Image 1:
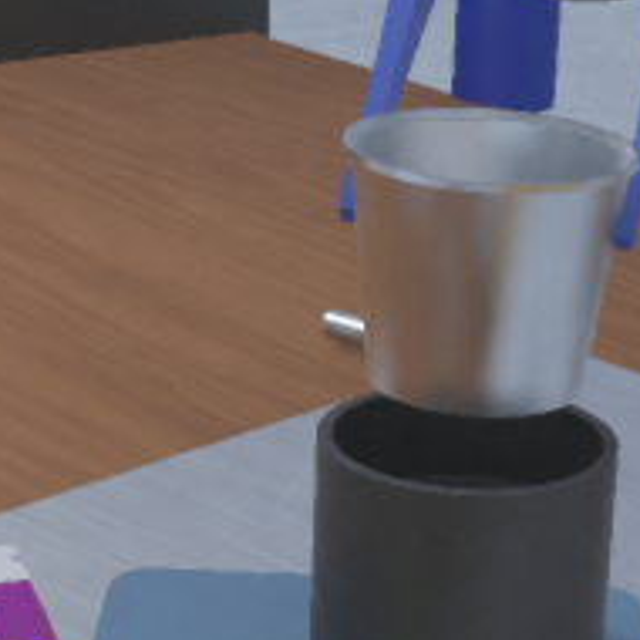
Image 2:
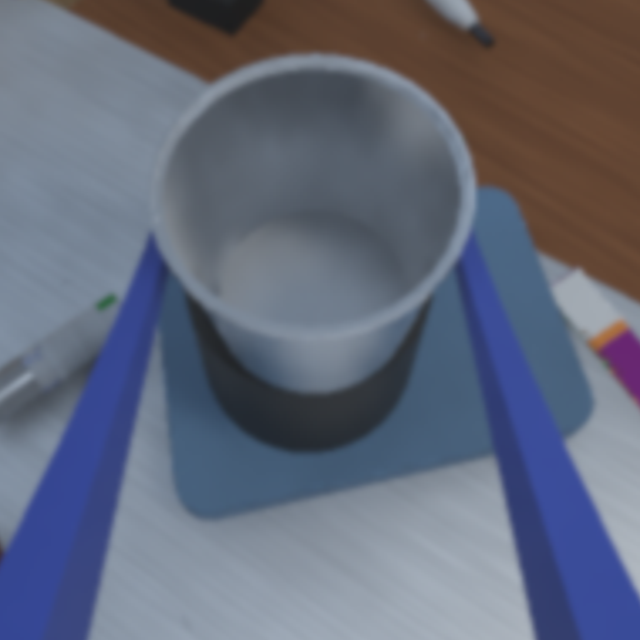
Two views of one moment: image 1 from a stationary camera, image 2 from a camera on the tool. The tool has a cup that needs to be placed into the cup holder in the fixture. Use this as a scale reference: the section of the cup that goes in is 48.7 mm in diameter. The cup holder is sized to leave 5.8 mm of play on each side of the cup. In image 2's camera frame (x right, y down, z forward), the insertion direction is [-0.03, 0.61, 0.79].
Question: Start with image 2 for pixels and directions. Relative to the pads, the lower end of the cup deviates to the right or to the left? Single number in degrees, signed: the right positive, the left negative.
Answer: 1
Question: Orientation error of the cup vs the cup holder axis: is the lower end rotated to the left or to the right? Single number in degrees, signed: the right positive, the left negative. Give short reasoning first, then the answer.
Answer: Lower end at (314, 294)
50 mm back along its center line: (312, 189)
If it were straight, that would be at (316, 189)
The difference has a component of 3.9 px to the left
At about 4.97 px/mm, that's 3.9 / 4.97 = 0.8 mm
Its back end leans asin(0.8 / 50) = 1° that way, so its lower end points to the right
Final answer: 1
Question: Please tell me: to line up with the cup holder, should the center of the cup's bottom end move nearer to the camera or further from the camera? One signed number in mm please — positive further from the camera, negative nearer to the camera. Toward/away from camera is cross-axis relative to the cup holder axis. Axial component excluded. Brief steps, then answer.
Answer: Image 2: lower end at (314, 294), cup holder at (309, 266)
Image 1: lower end at (474, 377), cup holder at (467, 436)
Let g be the gap along the axis, d the offset away from image 2's camera, and s the offset to the right in image 2
s ≈ 1.3 mm
In image 2 it looks -6.8 mm out along the axis: 0.44 g + 0.9 d - 0.01 s = -6.8
In image 1 it looks 13.3 mm out along the axis: 0.93 g - 0.36 d + 0.06 s = 13.3
Solving: g = 9.5 mm, d = -12.2 mm
Final answer: 12.2
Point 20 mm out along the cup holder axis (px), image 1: (472, 351)
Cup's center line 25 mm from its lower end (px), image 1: (482, 271)
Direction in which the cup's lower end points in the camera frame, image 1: [-0.05, 0.94, 0.33]
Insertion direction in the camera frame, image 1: [-0.04, 0.94, 0.33]
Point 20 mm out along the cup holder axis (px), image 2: (309, 230)
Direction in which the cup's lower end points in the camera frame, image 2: [-0.01, 0.61, 0.79]
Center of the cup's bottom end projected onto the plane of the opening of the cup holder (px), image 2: (313, 309)
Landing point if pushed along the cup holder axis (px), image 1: (472, 416)
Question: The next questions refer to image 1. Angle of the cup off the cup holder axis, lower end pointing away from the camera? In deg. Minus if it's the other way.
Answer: 0
